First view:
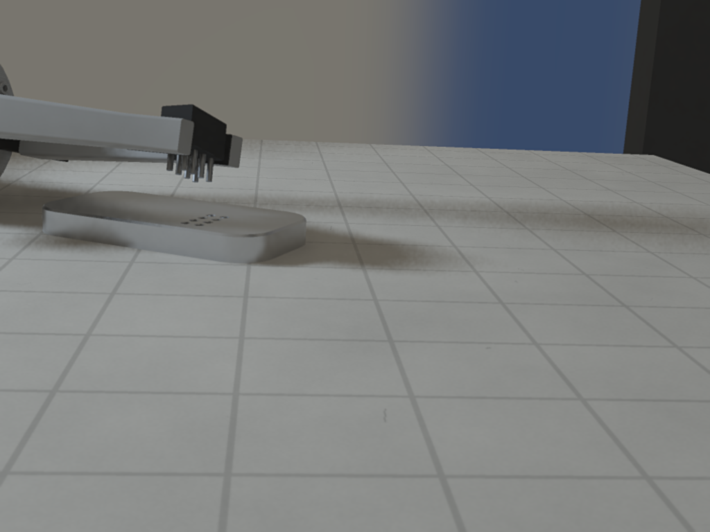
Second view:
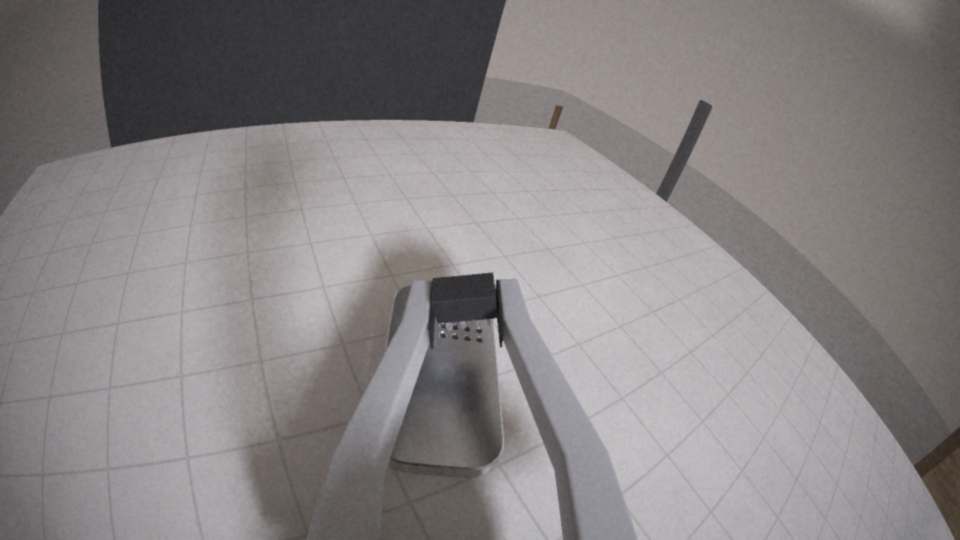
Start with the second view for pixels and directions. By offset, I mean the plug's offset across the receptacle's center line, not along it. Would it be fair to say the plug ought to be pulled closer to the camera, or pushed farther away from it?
pushed

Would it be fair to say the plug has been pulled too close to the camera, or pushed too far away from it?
pulled

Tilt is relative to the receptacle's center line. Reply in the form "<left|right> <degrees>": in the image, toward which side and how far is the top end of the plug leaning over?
left 18

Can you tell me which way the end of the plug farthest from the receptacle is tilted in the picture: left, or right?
Left

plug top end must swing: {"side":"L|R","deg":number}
{"side":"R","deg":18}

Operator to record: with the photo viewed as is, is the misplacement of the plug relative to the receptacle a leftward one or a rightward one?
Rightward

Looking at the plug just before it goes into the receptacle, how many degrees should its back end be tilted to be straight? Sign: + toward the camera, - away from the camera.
-13°

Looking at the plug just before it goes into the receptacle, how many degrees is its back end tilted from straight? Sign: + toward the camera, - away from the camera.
+13°

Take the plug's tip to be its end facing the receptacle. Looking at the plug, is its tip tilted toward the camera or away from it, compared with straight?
away
